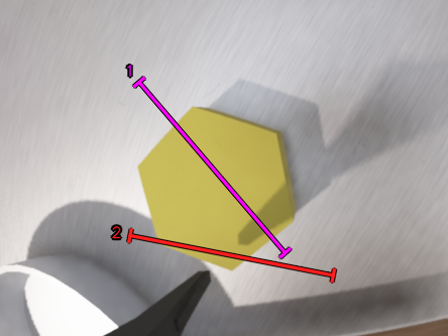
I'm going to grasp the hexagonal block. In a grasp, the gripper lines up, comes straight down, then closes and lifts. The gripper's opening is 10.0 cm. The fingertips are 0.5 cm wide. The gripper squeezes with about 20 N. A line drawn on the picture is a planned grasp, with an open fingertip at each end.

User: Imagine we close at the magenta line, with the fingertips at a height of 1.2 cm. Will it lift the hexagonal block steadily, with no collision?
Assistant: Yes.
